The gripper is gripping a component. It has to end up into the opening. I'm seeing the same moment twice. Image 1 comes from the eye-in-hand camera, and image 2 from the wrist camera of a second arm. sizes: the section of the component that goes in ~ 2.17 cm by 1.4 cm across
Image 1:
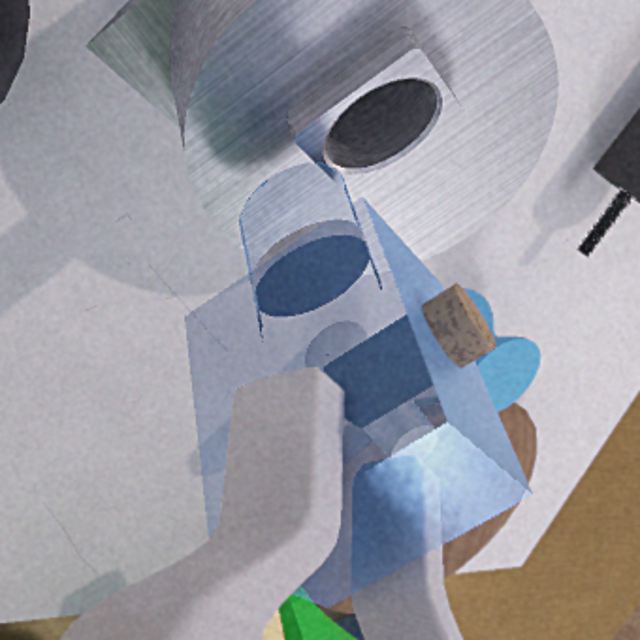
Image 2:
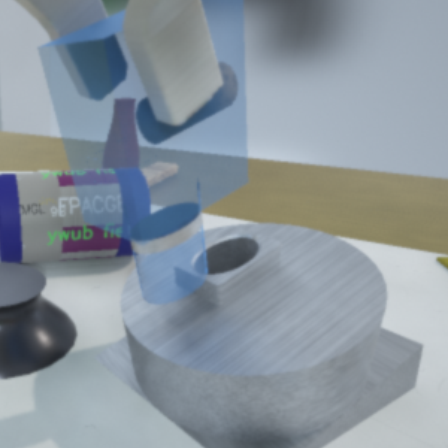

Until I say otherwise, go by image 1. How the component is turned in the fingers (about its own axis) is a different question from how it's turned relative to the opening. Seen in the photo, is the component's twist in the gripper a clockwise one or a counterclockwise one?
It's a counterclockwise twist.
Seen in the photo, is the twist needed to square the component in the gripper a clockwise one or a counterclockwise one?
It's a clockwise twist.
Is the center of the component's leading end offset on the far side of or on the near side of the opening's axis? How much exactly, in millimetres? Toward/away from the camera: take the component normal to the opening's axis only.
far side, 7 mm
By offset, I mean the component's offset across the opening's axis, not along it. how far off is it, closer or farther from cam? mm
farther, 7 mm
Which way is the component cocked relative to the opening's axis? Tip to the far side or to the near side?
far side
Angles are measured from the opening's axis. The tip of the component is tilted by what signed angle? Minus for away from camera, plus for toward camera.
-2.3°
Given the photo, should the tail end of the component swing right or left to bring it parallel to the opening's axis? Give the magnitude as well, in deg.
right, 0.8°
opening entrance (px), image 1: (382, 127)
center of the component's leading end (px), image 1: (290, 201)
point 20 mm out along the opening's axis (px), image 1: (415, 198)
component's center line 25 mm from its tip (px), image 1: (316, 294)
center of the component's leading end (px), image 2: (175, 285)
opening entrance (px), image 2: (226, 253)
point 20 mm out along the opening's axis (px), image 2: (224, 193)
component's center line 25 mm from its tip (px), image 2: (163, 207)
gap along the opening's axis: 1 mm
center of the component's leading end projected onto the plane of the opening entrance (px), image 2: (175, 288)
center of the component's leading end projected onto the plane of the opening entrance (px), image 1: (289, 196)
